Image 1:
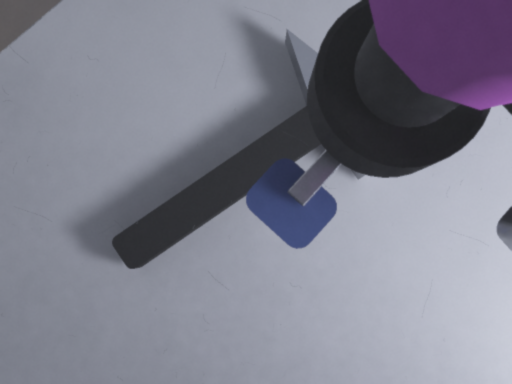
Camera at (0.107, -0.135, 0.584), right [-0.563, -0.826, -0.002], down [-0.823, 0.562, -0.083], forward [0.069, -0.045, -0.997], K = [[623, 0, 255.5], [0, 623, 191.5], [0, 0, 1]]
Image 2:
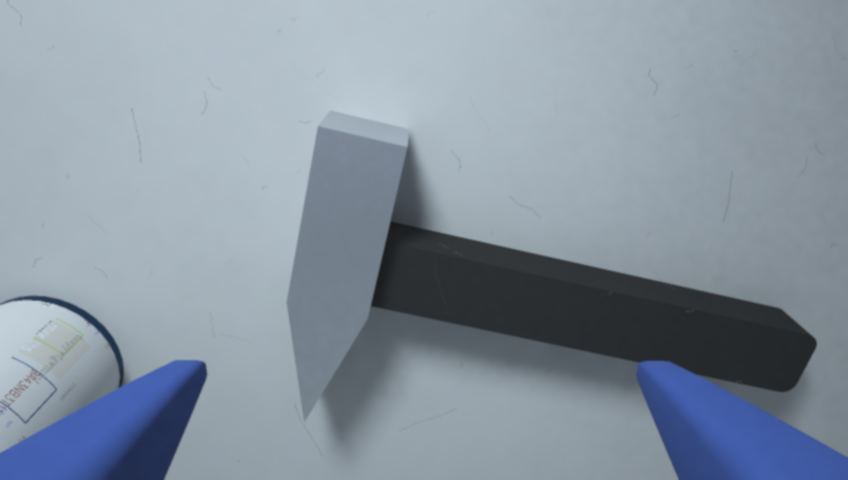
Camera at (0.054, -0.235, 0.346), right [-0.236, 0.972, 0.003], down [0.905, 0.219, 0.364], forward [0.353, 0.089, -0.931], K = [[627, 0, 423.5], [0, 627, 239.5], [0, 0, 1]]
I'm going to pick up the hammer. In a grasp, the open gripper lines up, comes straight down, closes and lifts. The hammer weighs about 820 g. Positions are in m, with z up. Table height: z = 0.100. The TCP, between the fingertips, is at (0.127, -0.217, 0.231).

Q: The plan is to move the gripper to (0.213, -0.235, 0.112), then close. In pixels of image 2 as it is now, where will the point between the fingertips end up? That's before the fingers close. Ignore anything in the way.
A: (335, 374)

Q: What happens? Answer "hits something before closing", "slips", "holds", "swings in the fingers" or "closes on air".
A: swings in the fingers

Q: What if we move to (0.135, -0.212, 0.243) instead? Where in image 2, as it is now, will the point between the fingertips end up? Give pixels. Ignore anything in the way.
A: (439, 440)

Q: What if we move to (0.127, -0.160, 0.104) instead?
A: (556, 225)

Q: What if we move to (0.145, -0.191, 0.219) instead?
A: (511, 426)

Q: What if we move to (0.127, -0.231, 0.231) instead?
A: (358, 356)

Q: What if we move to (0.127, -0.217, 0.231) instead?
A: (423, 370)

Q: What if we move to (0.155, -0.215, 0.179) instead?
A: (410, 352)
